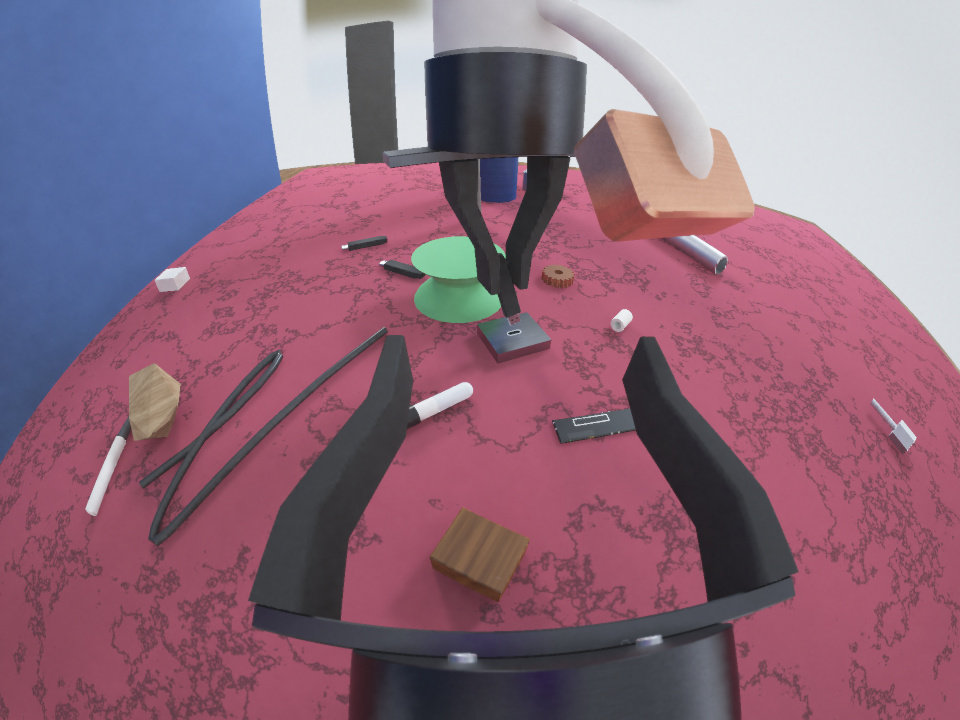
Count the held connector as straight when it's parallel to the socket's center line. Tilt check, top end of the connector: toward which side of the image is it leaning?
Left
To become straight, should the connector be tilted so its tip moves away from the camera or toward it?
It should be tilted so its tip moves away from the camera.
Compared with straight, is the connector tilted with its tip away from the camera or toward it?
It's tilted with its tip toward the camera.
